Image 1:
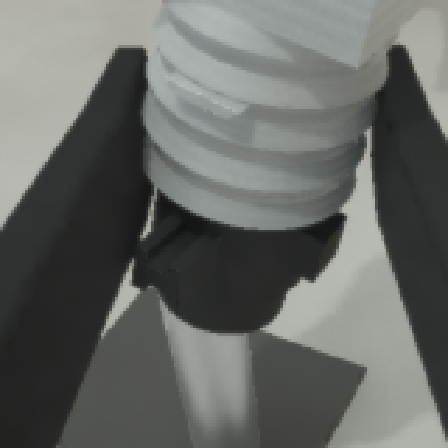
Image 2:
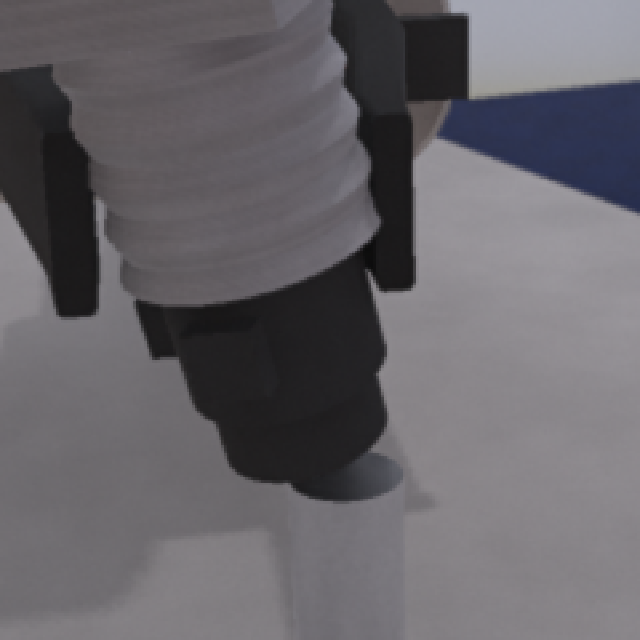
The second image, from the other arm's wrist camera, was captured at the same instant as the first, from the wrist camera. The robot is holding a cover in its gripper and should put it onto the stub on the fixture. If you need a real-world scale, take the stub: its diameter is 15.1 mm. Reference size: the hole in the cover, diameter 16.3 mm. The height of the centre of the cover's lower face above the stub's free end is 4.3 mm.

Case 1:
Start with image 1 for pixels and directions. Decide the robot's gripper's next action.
Swing the cover's top 13 degrees to the left and 3 degrees nearer to the camera, pivoting on its bottom. Move the cover 3.5 mm to the left and 4.8 mm further from the camera. Then guide it straight on.
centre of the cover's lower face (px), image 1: (220, 288)
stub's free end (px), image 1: (200, 286)
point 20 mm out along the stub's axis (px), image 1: (187, 207)
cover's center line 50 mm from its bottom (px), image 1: (273, 35)
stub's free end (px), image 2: (345, 475)
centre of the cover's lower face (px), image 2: (307, 435)
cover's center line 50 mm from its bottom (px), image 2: (206, 81)
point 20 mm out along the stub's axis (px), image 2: (340, 330)
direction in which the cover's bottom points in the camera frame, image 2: [0.22, 0.91, 0.36]
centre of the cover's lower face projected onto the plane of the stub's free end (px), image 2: (308, 465)
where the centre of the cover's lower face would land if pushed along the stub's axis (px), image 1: (222, 304)

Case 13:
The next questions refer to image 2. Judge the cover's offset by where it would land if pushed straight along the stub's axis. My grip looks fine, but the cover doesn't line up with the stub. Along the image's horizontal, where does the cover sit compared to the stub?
To the left of it.
